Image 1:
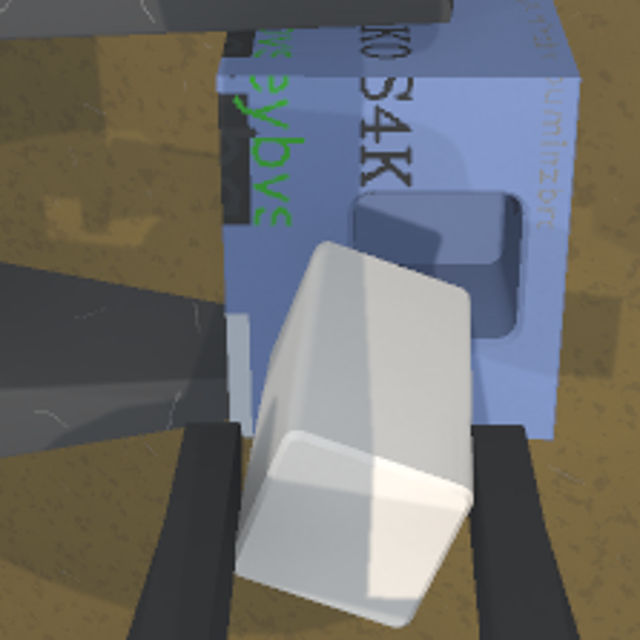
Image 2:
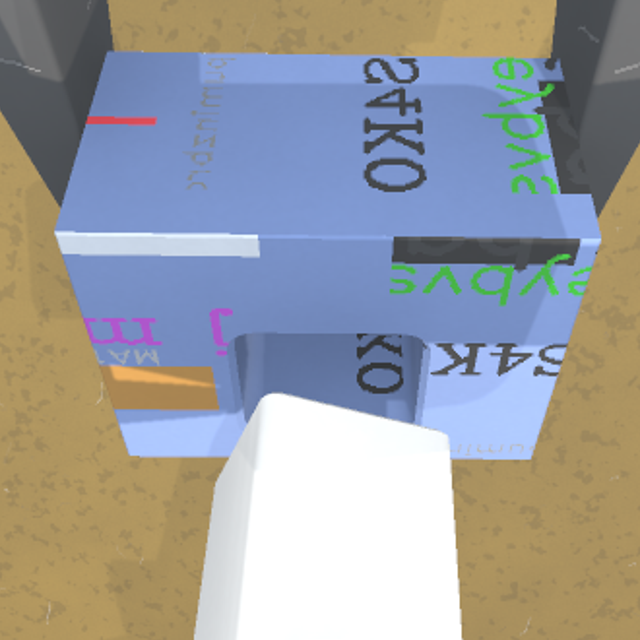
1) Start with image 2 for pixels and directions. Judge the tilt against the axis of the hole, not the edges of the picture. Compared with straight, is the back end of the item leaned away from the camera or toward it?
Toward the camera
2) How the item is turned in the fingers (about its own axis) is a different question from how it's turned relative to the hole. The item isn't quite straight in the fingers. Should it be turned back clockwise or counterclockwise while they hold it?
It should be turned back counterclockwise, 20 degrees.
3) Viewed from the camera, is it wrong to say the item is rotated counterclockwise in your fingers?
Yes
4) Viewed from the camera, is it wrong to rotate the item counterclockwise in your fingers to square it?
No
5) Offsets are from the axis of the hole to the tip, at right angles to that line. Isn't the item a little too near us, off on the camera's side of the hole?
Yes
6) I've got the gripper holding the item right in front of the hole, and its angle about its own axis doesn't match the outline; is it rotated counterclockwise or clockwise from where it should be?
It's rotated 20° clockwise from where it should be.
